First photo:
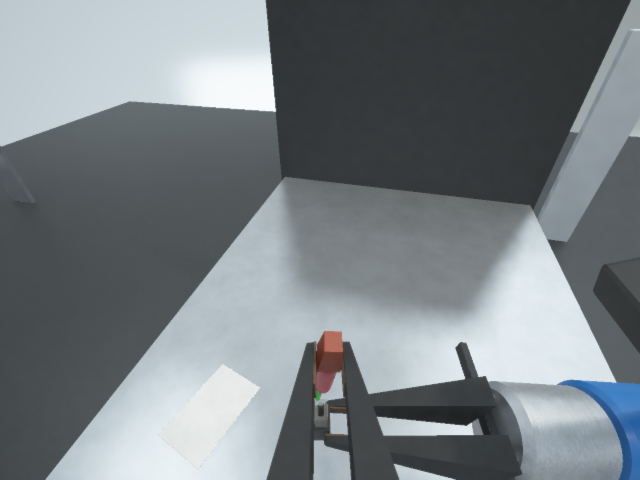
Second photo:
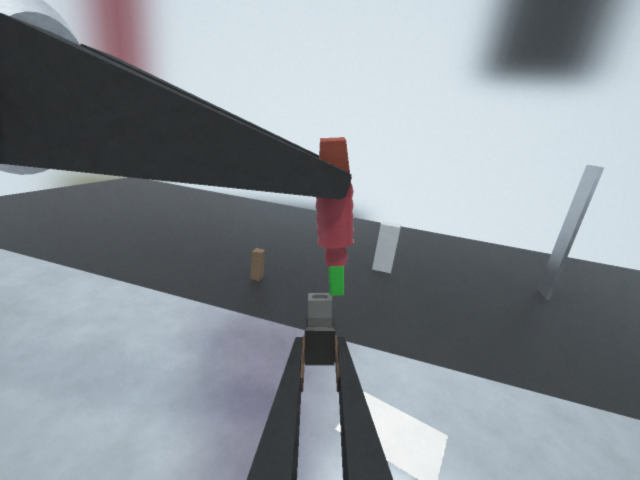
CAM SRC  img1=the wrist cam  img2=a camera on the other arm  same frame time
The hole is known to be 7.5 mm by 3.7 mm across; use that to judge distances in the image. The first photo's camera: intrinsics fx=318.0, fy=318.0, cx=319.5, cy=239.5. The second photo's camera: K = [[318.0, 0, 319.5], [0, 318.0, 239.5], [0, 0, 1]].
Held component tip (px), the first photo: (317, 394)
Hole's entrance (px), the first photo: (320, 409)
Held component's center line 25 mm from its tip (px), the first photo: (322, 379)
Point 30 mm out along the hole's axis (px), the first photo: (318, 388)
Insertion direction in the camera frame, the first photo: [0.03, 0.72, 0.70]
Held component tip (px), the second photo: (336, 293)
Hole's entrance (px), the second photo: (320, 296)
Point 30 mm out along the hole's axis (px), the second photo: (320, 234)
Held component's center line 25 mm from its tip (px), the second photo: (335, 245)
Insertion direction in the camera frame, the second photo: [0.00, 0.95, 0.32]
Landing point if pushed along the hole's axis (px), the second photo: (336, 294)
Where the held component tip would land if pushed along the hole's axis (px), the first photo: (317, 395)
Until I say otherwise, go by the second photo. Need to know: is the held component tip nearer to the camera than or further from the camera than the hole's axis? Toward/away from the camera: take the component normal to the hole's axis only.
Further
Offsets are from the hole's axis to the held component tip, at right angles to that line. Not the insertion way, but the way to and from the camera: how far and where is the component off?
2.1 mm too far from the camera
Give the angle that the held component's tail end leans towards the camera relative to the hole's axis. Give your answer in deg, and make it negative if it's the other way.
8
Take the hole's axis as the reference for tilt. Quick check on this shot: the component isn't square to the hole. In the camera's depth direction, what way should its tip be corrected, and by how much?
Toward the camera, 8°
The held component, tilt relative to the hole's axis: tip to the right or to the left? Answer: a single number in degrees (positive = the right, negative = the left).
2
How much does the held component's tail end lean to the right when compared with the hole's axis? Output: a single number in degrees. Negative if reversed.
-2
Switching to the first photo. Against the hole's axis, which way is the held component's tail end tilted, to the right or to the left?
Right
